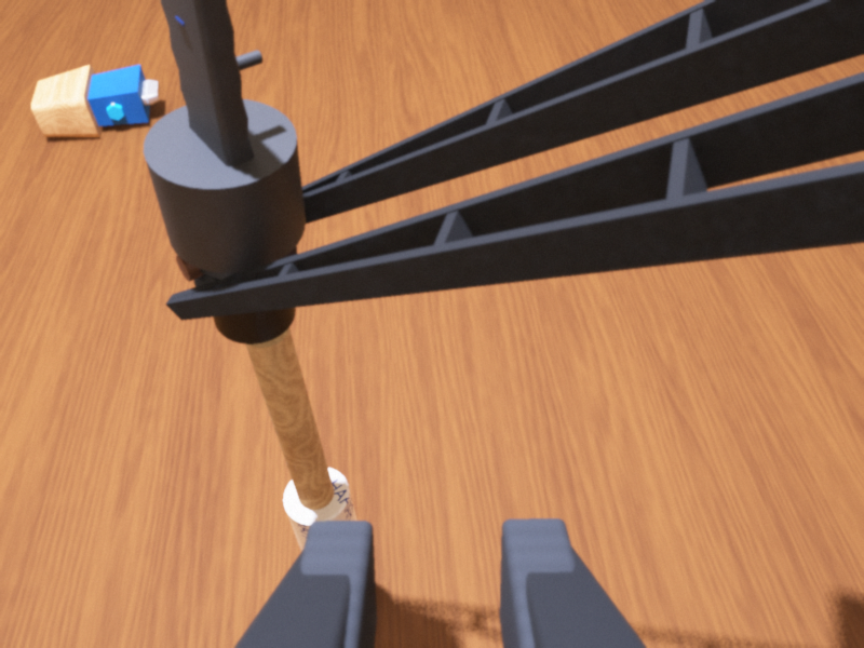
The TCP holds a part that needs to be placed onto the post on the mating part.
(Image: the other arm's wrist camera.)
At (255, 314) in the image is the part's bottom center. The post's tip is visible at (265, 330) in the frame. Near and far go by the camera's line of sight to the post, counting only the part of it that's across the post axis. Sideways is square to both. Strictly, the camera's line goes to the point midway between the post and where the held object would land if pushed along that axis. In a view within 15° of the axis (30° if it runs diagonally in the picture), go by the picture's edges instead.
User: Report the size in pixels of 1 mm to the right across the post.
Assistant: 5.0
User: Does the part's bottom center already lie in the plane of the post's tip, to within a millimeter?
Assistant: no
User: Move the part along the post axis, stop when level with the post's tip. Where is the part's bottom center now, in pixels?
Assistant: (265, 346)
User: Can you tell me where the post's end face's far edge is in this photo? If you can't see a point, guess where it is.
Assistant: (260, 314)
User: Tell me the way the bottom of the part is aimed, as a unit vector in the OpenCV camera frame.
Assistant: [-0.05, 0.65, 0.76]
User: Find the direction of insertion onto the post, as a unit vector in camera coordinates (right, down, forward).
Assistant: [0.05, 0.69, 0.73]
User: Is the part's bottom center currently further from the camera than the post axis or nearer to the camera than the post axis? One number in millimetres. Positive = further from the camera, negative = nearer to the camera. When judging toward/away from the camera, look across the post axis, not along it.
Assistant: -4.3
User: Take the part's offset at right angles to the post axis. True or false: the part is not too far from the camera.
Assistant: True
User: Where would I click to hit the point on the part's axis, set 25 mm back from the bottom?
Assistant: (235, 214)
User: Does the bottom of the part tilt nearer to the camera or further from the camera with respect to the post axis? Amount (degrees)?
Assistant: further, 5°
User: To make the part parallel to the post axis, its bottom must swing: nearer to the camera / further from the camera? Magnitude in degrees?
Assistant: nearer, 5°
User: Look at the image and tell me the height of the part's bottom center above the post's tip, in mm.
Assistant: 9.2 mm
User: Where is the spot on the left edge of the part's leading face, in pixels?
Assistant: (214, 323)
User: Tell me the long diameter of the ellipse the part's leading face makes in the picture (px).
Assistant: 82 px
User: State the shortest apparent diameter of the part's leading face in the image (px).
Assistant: 59 px
